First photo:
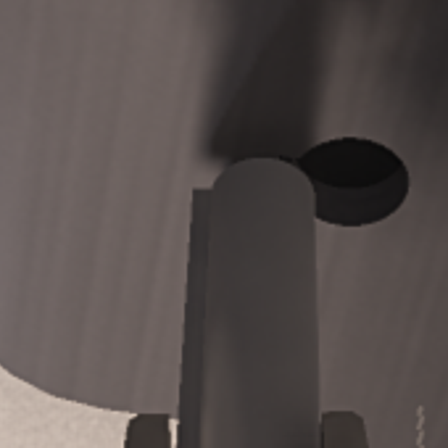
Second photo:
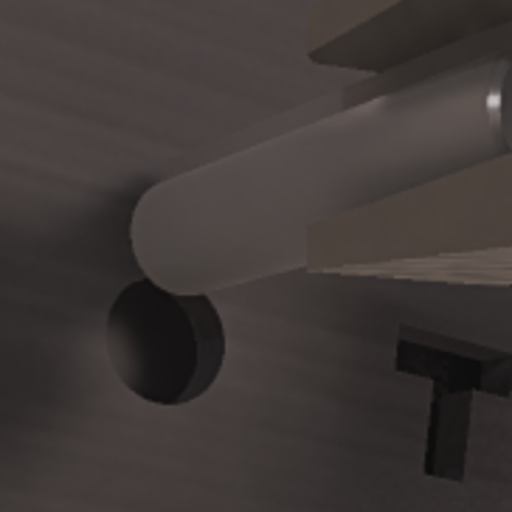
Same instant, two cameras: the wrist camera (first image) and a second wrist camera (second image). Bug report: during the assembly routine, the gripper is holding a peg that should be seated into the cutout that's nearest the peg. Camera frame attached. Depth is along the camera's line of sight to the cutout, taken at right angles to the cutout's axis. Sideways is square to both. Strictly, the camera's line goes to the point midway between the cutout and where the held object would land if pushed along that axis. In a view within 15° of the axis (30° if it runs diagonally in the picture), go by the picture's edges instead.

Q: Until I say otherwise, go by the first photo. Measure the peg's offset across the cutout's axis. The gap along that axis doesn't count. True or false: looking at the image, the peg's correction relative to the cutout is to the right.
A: True

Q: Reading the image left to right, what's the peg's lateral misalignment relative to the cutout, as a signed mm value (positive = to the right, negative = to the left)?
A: -6 mm

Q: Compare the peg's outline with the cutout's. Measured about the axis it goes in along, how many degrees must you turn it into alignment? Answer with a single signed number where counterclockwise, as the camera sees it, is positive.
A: -10 degrees

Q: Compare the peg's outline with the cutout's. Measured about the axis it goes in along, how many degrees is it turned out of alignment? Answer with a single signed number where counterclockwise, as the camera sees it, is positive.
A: +10 degrees

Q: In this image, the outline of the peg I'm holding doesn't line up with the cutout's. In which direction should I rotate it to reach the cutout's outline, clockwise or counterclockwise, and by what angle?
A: Clockwise, 10°.
